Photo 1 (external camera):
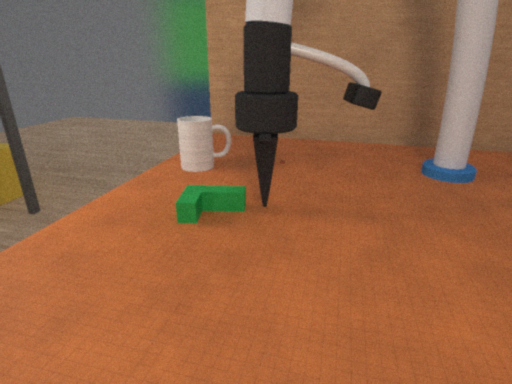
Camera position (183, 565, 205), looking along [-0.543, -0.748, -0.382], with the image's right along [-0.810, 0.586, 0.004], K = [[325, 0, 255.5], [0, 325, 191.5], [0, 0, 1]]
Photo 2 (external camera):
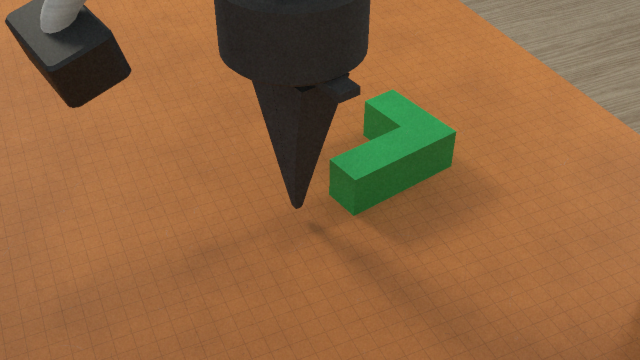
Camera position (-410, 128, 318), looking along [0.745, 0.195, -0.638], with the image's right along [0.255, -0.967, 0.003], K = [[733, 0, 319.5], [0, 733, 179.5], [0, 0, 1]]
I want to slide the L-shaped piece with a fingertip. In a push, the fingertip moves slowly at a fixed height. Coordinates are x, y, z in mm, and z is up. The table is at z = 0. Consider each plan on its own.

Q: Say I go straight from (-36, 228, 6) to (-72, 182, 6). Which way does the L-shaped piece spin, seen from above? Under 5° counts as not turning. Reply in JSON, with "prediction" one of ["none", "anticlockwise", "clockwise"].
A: {"prediction": "anticlockwise"}

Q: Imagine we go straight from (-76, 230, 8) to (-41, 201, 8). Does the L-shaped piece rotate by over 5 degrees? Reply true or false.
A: false

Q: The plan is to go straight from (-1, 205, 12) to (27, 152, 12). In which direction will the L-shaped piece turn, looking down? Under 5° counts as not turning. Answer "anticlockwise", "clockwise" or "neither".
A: clockwise

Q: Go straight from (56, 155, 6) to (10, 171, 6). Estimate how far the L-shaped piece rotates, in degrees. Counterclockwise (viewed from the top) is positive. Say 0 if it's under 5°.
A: 0

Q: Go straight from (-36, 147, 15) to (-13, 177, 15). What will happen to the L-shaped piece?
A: It slides along with almost no turn.

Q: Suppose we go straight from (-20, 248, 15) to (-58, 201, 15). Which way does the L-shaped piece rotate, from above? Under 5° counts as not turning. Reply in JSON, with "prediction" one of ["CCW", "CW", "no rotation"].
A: {"prediction": "CCW"}

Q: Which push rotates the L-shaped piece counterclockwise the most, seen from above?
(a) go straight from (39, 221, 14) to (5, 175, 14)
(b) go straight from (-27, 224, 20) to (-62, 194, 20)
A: (b)
